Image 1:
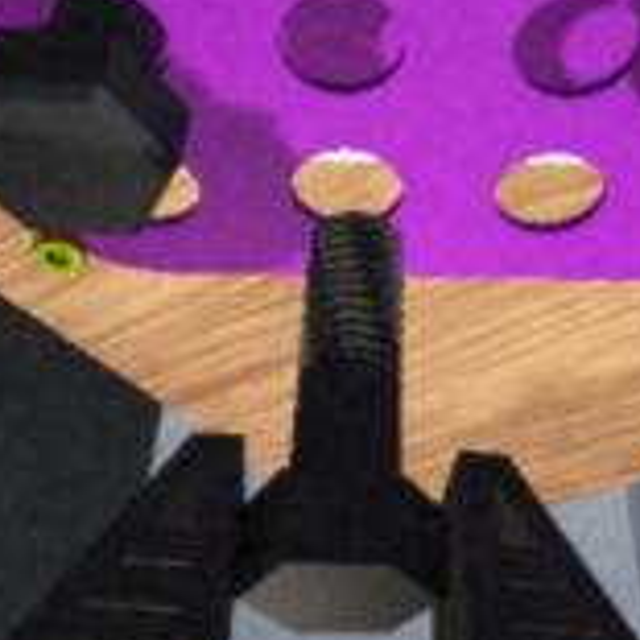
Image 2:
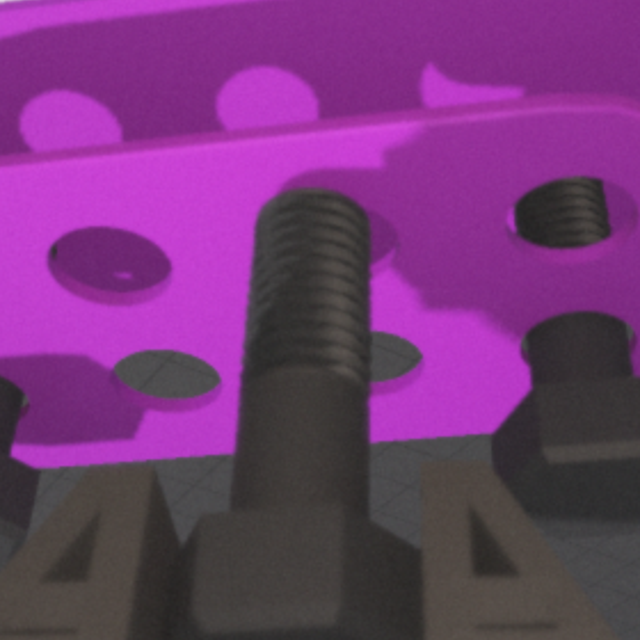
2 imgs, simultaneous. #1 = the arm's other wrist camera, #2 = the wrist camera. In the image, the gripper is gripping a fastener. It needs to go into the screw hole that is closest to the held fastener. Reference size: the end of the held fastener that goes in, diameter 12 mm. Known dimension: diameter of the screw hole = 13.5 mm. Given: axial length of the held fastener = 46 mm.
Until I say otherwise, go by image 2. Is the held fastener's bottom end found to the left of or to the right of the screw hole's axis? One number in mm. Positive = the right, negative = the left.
-2.4
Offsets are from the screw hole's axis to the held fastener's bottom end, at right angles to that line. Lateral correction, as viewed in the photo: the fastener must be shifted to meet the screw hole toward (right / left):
Right
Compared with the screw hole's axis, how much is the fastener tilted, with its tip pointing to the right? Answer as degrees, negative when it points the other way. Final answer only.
0
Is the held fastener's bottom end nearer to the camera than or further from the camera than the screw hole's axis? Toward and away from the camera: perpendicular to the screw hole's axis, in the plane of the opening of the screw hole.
Nearer
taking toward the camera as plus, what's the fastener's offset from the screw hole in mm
+5.8 mm
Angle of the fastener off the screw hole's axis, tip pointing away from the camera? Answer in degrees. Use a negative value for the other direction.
0
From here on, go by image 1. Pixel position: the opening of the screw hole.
(346, 192)
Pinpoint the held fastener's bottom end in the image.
(356, 241)
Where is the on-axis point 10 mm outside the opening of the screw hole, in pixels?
(343, 254)
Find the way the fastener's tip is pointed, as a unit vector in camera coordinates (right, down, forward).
[0.01, -0.76, 0.65]
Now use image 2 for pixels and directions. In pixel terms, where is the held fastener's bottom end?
(313, 224)
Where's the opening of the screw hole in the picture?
(335, 245)
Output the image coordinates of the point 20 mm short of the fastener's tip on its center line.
(305, 390)
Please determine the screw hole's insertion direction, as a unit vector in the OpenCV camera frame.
[0.01, -0.76, 0.65]
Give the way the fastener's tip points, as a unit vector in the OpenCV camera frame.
[0.01, -0.76, 0.65]
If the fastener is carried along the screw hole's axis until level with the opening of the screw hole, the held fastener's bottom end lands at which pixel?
(313, 207)
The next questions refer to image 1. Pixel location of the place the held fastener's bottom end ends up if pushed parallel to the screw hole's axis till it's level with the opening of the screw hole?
(357, 227)
